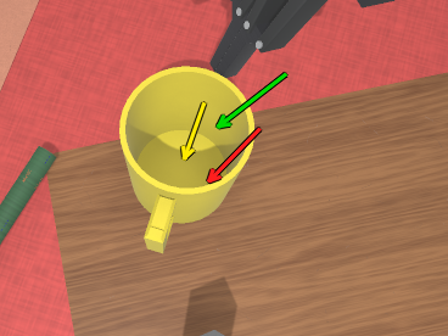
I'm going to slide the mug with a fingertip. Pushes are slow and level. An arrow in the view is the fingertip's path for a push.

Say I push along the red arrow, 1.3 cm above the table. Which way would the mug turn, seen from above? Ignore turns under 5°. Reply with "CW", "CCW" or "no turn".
CW
